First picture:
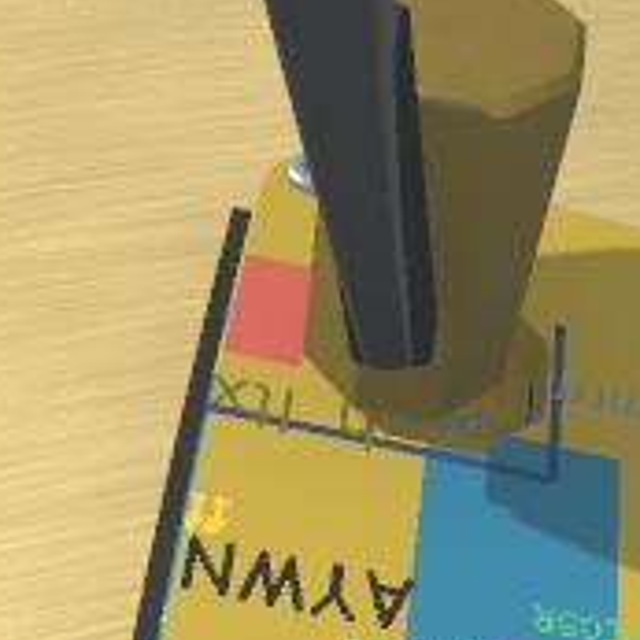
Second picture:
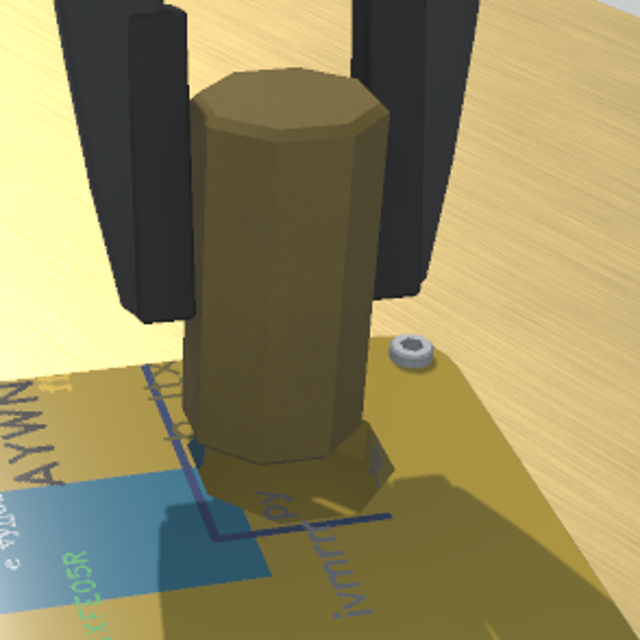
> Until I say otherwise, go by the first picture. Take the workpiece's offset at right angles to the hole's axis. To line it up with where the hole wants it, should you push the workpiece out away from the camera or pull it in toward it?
Push out
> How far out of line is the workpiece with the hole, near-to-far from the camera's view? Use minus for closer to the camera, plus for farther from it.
-2.1 mm
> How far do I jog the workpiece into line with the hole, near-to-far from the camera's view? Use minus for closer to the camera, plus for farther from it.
+2.1 mm
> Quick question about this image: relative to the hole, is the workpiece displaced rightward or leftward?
It's displaced leftward.
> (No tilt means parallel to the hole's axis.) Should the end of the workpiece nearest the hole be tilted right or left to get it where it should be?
left
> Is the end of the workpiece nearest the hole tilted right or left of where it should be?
right
